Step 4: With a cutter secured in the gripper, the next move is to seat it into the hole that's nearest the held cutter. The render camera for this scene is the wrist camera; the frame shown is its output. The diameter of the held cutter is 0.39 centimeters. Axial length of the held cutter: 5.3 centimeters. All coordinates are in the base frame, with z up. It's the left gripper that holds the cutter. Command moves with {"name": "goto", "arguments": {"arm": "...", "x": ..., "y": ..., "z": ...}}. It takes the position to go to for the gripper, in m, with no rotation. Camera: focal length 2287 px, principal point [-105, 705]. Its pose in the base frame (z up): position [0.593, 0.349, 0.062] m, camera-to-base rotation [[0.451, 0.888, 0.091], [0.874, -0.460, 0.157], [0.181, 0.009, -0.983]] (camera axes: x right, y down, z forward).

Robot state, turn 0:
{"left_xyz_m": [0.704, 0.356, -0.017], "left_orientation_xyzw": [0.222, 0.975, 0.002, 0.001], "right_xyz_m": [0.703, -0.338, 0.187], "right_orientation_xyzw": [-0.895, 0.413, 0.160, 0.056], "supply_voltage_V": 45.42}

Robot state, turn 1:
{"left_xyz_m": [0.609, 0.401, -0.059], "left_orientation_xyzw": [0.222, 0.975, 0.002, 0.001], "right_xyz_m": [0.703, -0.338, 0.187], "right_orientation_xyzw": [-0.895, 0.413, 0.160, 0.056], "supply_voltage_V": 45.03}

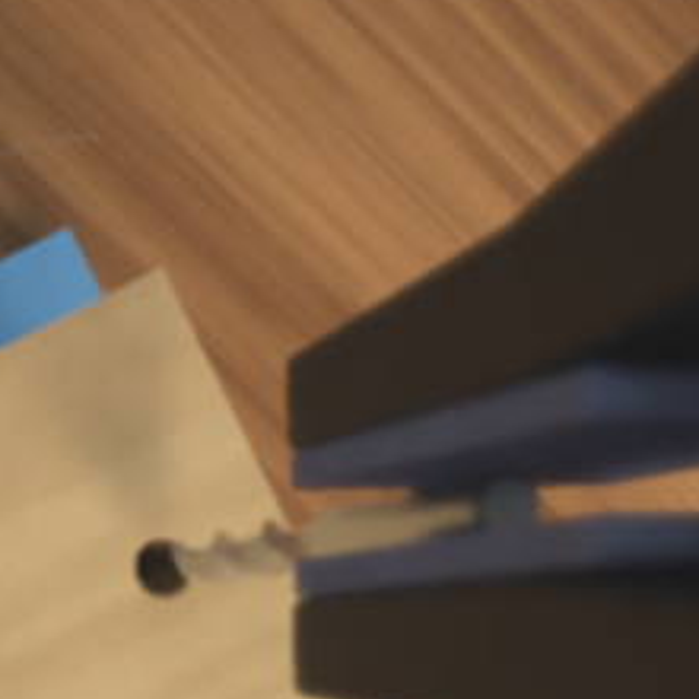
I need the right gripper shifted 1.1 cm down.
{"name": "goto", "arguments": {"arm": "right", "x": 0.703, "y": -0.338, "z": 0.176}}
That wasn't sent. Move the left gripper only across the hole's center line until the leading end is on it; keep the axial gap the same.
{"name": "goto", "arguments": {"arm": "left", "x": 0.609, "y": 0.401, "z": -0.059}}
